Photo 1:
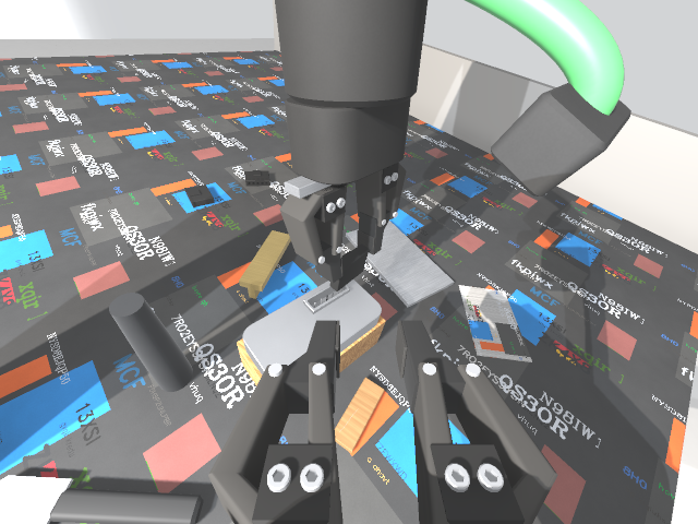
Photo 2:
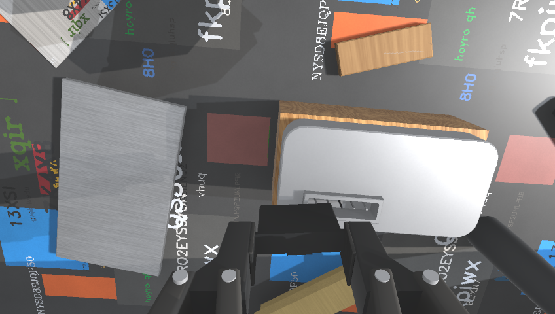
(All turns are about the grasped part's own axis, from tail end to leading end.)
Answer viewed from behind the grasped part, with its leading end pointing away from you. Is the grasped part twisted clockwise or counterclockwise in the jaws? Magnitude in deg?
counterclockwise, 2°
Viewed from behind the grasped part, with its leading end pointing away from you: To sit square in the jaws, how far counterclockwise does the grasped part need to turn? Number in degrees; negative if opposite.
-2
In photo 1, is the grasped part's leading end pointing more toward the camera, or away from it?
away
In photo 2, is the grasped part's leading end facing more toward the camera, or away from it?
away
